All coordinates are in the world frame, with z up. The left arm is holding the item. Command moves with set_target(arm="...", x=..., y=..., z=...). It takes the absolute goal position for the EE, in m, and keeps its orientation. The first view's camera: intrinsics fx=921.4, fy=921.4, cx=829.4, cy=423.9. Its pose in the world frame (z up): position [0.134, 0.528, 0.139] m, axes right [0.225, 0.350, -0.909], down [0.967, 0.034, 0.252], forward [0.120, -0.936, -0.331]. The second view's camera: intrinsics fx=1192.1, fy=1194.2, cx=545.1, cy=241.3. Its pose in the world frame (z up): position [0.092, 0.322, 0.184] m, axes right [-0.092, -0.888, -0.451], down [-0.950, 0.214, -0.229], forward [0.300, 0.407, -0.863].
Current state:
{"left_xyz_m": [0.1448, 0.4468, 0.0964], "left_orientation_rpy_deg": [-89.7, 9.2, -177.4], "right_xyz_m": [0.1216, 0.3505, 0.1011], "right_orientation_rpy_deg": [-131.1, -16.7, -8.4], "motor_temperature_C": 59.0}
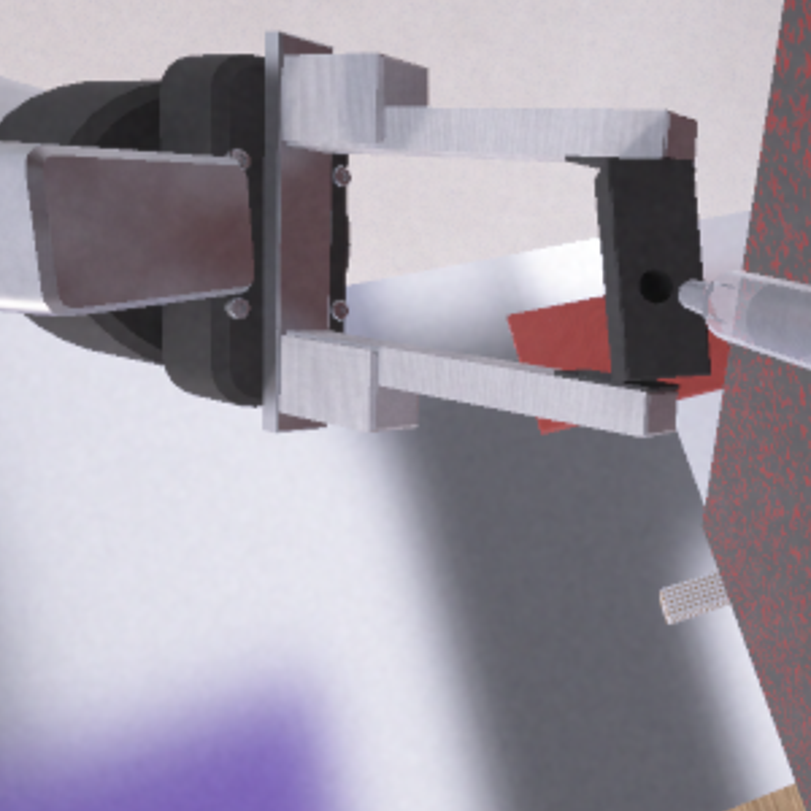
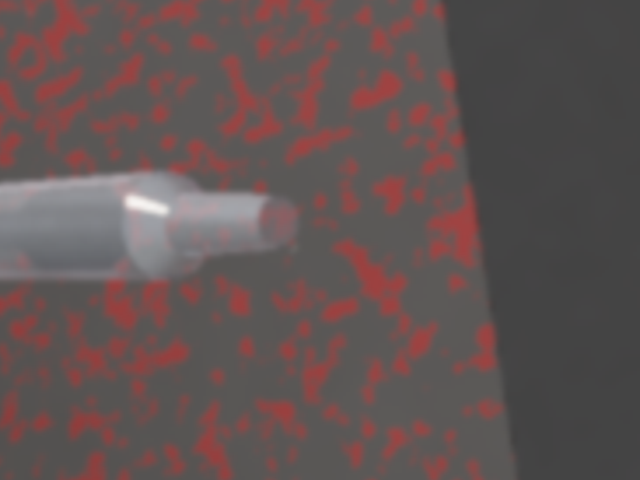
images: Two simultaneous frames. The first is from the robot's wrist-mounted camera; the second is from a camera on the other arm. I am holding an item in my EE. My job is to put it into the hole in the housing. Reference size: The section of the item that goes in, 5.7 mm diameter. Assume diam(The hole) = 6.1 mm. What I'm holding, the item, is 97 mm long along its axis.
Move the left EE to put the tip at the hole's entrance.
set_target(arm="left", x=0.1409, y=0.4238, z=0.0972)
